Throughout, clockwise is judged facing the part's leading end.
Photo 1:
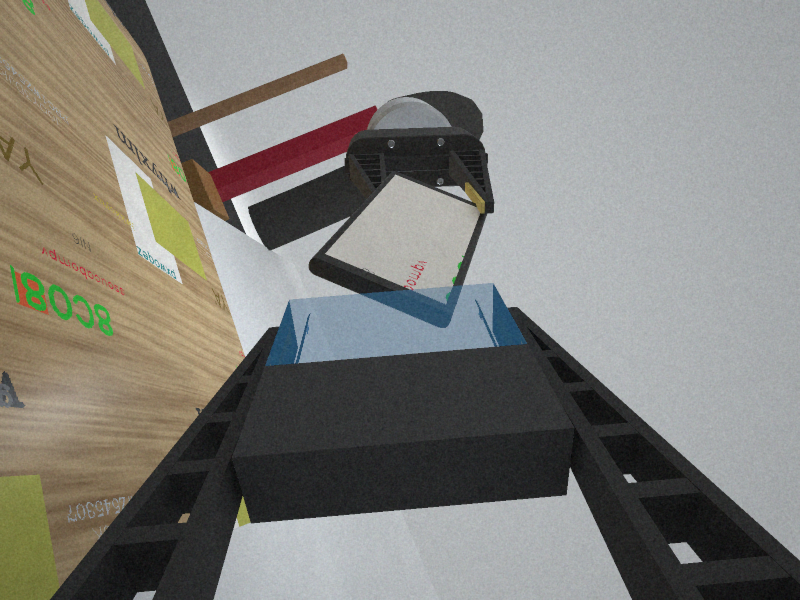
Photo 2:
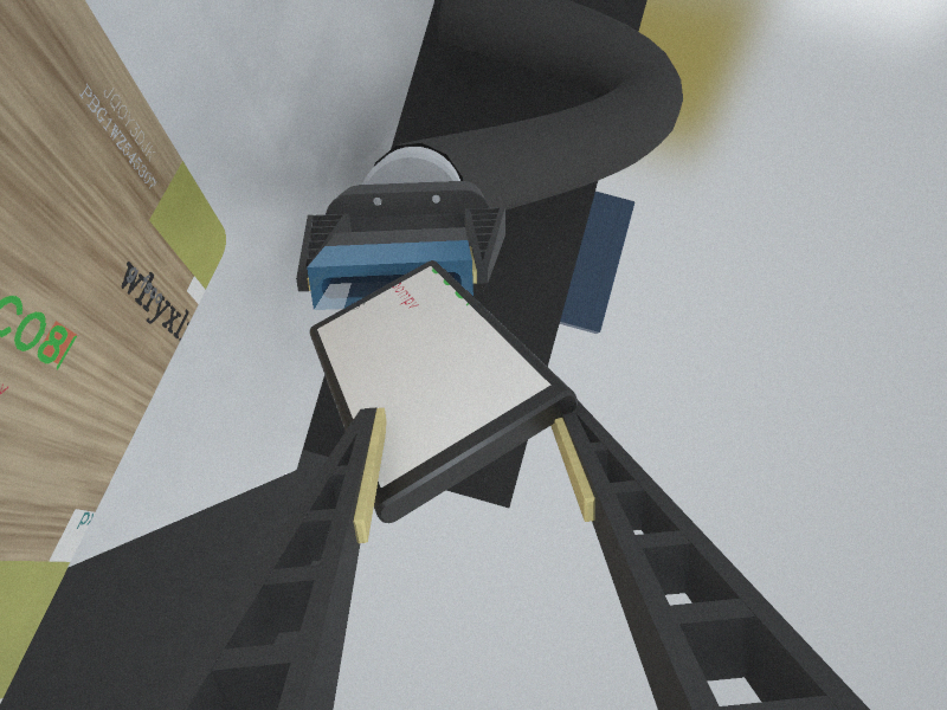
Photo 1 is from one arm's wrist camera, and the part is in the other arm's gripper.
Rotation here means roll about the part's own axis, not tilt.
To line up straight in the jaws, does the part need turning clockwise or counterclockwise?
counterclockwise
